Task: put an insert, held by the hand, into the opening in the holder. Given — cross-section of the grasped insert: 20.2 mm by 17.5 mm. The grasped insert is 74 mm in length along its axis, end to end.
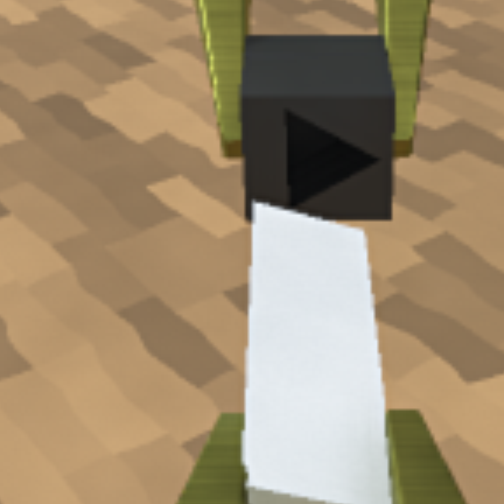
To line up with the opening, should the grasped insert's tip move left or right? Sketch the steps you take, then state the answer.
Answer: Tip at [300, 244], opening at [318, 160]
Gap along the axis ≈ 27.0 mm
Pushed straight in, it lands at [300, 179]
Its miss has a component of 19.0 px left
Scale that way ≈ 5.08 px/mm
Offset = 19.0 / 5.08 = 3.7 mm
Answer: right
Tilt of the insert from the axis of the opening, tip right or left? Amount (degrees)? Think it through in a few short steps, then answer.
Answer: Tip at [300, 244]
50 mm back along its center line: [304, 416]
If it were straight, that would be at [301, 409]
The difference has a component of 3.1 px right
At about 6.99 px/mm, that's 3.1 / 6.99 = 0.4 mm
Its back end leans asin(0.4 / 50) = 0° that way
Answer: 0 degrees
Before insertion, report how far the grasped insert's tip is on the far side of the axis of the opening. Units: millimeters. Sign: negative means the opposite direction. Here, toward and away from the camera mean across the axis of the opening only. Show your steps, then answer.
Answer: Tip at [300, 244], opening at [318, 160]
Gap along the axis ≈ 27.0 mm
Pushed straight in, it lands at [300, 179]
Its miss has a component of 18.9 px farther from the camera
Scale that way ≈ 4.71 px/mm
Offset = 18.9 / 4.71 = 4.0 mm
Answer: 4.0
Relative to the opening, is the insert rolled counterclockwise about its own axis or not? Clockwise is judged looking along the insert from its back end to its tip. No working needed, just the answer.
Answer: yes
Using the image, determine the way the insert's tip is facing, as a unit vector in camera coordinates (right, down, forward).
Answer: [-0.06, -0.60, 0.80]
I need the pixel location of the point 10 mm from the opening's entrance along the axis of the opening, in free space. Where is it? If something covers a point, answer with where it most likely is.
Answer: [319, 182]
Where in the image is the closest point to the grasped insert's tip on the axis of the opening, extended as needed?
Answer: [321, 223]
